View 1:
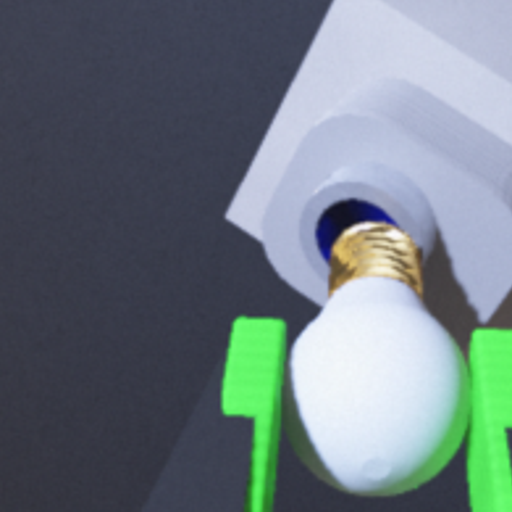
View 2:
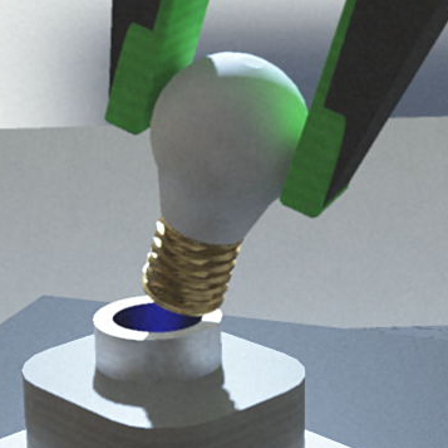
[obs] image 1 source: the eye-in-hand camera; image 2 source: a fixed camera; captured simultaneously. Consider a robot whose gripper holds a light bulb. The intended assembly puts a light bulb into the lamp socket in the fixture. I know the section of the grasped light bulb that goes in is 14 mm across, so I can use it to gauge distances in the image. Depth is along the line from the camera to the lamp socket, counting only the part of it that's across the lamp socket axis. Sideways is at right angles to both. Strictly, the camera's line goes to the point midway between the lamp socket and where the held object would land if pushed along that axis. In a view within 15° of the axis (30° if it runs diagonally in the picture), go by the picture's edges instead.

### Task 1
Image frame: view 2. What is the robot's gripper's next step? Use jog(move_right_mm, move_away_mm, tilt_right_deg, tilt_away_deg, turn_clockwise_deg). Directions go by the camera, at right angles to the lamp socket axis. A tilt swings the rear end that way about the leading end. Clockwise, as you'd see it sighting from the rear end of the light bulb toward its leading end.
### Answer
jog(-3.9, 1.2, -16, 14, 0)
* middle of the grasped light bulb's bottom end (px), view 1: (375, 257)
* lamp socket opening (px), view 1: (359, 242)
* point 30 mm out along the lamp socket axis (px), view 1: (280, 346)
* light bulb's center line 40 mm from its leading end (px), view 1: (375, 459)
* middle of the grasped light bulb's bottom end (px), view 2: (181, 293)
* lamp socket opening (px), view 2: (157, 316)
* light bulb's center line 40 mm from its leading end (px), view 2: (249, 71)
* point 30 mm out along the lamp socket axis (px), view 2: (152, 136)
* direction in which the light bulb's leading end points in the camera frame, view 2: [-0.26, 0.84, 0.47]
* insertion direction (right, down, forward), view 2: [0.02, 0.96, 0.28]
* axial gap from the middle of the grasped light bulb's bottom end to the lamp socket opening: 4.3 mm
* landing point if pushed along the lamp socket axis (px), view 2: (182, 318)
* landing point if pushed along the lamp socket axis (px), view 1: (384, 244)
